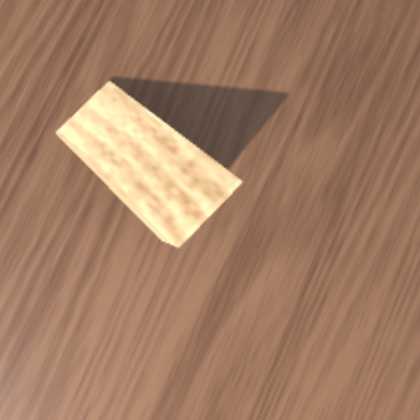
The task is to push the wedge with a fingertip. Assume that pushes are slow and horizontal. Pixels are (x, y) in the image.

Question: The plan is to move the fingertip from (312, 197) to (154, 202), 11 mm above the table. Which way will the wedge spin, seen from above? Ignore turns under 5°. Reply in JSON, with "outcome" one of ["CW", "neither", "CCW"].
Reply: {"outcome": "CW"}
